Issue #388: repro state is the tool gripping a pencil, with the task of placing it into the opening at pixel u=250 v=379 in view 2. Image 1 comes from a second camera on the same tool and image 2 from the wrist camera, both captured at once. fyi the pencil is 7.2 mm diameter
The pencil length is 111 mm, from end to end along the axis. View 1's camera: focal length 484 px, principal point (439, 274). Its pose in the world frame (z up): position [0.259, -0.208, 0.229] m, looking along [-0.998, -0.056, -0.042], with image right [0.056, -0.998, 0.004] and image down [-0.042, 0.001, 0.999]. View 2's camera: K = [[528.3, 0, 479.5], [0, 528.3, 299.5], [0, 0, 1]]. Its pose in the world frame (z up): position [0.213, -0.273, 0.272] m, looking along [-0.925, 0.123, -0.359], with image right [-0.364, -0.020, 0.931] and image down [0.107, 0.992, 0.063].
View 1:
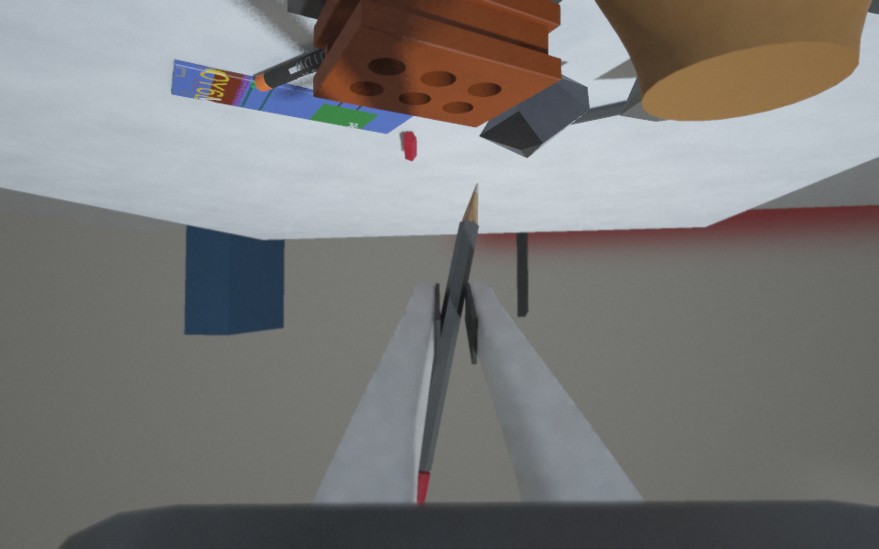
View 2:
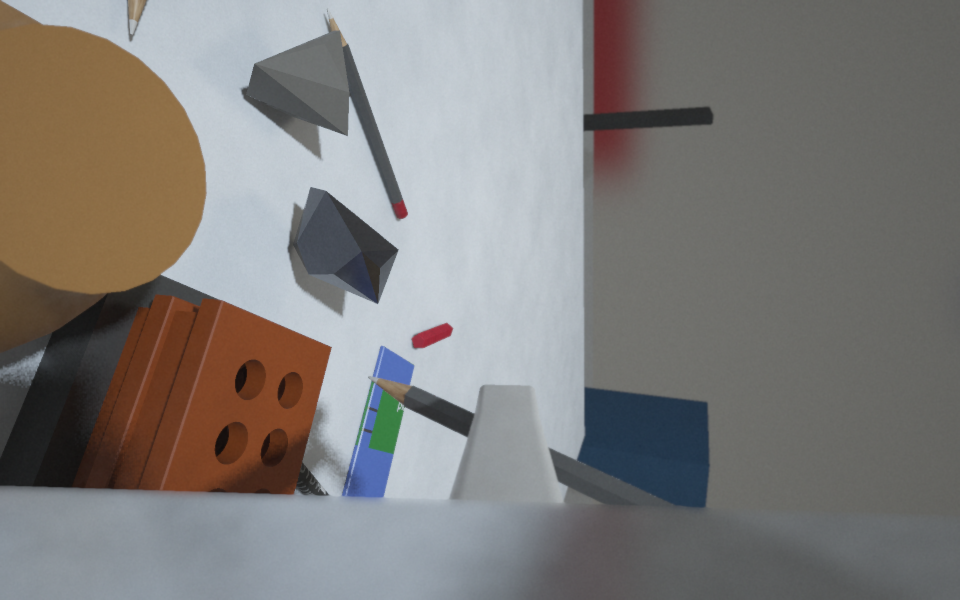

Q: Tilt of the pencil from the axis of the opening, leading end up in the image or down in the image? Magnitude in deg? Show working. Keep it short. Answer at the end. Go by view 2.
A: Leading end at (368, 376)
50 mm back along its center line: (519, 448)
If it were straight, that would be at (534, 399)
The difference has a component of 50.2 px down in the image
At about 4.04 px/mm, that's 50.2 / 4.04 = 12.4 mm
Its rear end leans asin(12.4 / 50) = 14° that way, so its leading end points up in the image
Answer: 14° up

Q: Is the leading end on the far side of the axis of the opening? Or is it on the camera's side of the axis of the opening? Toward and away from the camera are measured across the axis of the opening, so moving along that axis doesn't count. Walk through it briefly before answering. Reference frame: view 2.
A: View 2: leading end at (368, 376), opening at (250, 379)
View 1: leading end at (477, 183), opening at (484, 90)
Let g be the gap along the axis, d the offset away from view 2's camera, and s the offset downward in view 2
s ≈ -5.4 mm
In view 2 it looks 31.0 mm out along the axis: 0.73 g + 0.68 d + 0.02 s = 31.0
In view 1 it looks 31.8 mm out along the axis: 0.92 g + 0.35 d - 0.18 s = 31.8
Solving: g = 27.2 mm, d = 16.5 mm
Answer: far side

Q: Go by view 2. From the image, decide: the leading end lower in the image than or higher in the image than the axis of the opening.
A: higher

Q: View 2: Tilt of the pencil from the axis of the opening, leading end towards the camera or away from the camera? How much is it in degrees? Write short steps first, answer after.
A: If it were straight, the pencil would be seen about 58° from end-on
It's seen about 55° from end-on
Its rear end leans 58 - 55 = 3° towards the camera, so its leading end points away from the camera
Answer: 3° away

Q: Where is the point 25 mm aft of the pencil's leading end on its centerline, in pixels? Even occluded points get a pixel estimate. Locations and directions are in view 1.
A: (464, 248)

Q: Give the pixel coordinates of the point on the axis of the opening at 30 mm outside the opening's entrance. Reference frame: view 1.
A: (485, 179)

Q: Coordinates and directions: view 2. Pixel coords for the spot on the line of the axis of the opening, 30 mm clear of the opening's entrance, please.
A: (340, 393)

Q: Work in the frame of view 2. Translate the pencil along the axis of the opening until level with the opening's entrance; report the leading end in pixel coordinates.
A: (293, 366)

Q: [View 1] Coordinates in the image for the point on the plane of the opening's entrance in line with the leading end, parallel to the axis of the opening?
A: (476, 109)

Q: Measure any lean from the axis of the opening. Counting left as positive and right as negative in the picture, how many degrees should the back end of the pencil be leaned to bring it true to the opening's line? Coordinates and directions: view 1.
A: -11°

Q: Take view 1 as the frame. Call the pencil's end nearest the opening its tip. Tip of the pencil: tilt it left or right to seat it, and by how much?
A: Left by 11°
